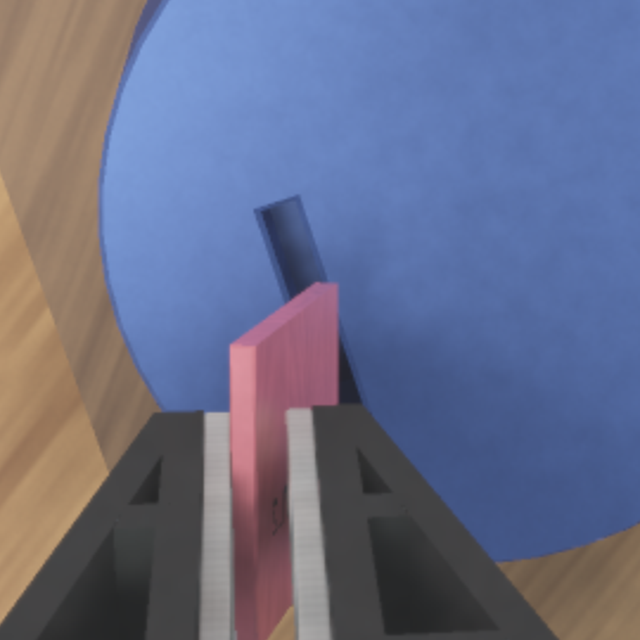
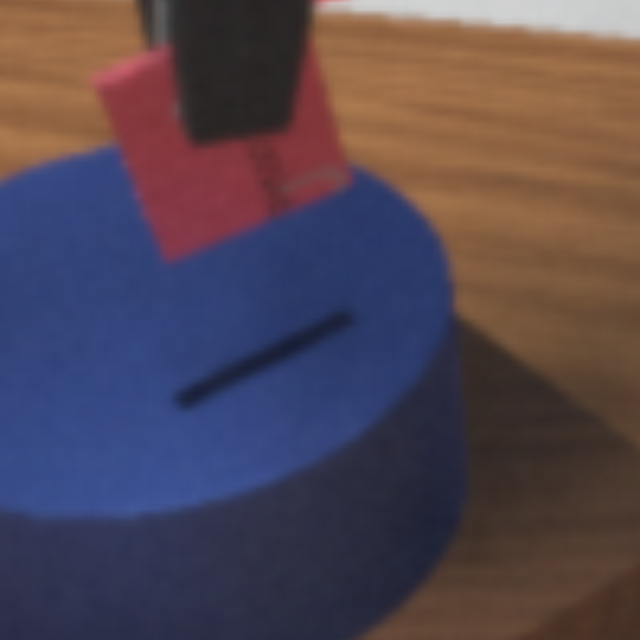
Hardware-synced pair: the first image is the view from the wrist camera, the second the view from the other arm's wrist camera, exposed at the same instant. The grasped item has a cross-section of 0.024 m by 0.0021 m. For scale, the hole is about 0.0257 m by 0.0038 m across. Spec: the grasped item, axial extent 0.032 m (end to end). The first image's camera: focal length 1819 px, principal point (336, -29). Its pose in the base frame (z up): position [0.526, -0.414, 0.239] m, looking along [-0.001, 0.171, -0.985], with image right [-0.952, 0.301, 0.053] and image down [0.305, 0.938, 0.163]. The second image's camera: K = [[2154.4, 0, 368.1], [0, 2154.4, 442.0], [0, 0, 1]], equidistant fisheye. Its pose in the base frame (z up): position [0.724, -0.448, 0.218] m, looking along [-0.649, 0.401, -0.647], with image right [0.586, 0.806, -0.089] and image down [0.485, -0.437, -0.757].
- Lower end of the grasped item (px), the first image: (327, 408)
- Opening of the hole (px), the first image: (315, 318)
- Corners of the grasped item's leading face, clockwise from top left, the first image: (316, 282), (337, 282), (339, 535), (318, 533)
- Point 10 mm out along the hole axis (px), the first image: (319, 353)
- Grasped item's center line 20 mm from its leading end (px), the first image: (278, 461)
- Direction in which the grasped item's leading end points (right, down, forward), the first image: [0.20, 0.01, 0.98]
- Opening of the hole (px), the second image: (264, 354)
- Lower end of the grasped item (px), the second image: (257, 218)
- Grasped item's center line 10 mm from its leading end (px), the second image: (239, 165)
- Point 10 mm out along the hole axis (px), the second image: (254, 290)
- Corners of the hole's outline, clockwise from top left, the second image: (168, 392), (339, 305), (357, 318), (185, 406)
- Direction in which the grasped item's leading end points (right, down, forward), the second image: [0.17, 0.52, 0.84]
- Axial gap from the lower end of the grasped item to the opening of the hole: 19.8 mm
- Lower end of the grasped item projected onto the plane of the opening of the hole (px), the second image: (276, 349)
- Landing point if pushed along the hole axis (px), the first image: (318, 333)
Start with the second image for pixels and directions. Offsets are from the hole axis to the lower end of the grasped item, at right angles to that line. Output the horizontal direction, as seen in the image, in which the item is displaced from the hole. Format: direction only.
right
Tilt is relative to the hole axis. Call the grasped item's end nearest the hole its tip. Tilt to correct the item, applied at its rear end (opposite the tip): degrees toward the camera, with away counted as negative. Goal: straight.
-17°
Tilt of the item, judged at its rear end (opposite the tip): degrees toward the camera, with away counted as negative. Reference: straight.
17°
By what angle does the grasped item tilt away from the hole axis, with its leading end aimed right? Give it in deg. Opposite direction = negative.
7
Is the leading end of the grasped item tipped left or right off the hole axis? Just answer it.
Right
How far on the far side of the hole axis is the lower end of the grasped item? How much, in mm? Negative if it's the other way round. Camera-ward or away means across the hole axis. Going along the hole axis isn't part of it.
0.7
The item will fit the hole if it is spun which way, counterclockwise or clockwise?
counterclockwise
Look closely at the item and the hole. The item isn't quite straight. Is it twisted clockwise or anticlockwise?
clockwise
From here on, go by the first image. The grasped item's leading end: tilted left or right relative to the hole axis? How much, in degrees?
13 deg right
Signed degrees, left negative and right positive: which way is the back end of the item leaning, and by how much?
-13°
